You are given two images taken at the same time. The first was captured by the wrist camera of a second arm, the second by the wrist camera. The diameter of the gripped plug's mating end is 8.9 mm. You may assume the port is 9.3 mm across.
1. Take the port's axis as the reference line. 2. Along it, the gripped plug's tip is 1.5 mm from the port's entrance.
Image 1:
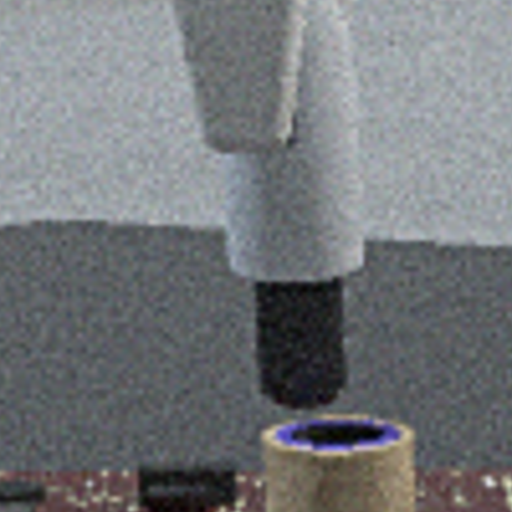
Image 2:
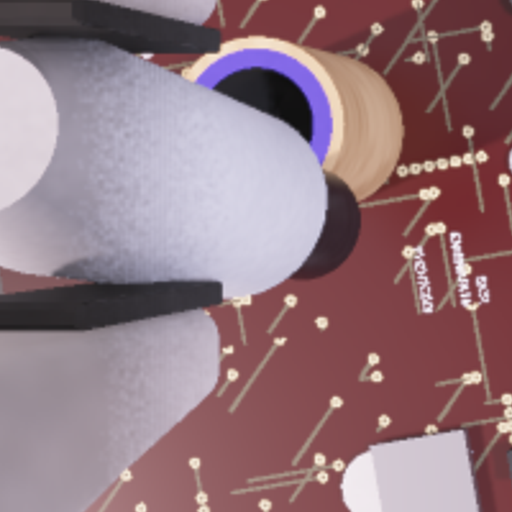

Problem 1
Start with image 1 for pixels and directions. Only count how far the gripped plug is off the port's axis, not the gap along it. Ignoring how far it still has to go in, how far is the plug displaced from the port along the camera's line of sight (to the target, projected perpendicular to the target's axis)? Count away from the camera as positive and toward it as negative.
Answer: +8.8 mm
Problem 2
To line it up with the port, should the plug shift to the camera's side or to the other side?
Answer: the camera's side
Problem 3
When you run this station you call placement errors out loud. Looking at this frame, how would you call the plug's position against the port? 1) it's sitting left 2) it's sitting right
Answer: 1
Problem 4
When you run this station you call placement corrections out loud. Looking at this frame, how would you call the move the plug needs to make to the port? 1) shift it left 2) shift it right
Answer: 2
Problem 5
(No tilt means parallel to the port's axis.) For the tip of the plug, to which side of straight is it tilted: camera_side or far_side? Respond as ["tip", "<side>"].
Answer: ["tip", "far_side"]
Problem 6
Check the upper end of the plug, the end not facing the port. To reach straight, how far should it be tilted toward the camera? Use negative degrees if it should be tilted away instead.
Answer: -8°
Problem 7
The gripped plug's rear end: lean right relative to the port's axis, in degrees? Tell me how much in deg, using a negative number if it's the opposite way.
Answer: -1
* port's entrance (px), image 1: (337, 434)
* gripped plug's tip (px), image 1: (304, 398)
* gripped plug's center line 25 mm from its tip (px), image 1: (290, 152)
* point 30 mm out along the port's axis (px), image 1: (328, 119)
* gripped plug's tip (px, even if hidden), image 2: (311, 225)
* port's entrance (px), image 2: (257, 124)
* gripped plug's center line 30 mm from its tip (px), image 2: (112, 169)
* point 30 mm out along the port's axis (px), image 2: (43, 104)
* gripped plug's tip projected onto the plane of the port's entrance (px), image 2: (318, 224)
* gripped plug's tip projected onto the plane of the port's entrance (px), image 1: (305, 413)
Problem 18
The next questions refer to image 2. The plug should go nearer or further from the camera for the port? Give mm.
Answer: Further, 5.0 mm.
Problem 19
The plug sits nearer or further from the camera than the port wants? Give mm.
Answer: Nearer, 5.0 mm.
